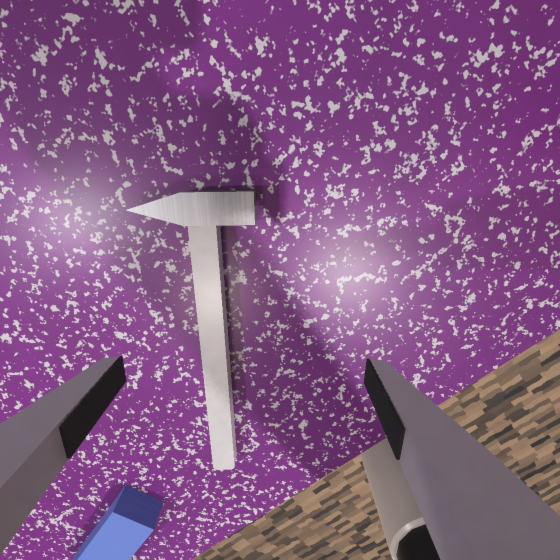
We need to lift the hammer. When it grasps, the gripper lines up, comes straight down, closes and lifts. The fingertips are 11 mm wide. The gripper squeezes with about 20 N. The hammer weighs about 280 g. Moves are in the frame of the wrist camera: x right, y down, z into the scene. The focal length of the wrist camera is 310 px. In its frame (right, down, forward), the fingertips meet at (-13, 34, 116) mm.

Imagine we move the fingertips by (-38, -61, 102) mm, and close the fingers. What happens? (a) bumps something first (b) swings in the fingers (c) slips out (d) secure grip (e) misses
d

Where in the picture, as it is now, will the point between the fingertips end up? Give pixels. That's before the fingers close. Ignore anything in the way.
(208, 240)

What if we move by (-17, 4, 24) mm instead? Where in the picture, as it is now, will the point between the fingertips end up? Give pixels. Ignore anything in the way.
(214, 364)

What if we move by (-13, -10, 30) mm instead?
(225, 329)
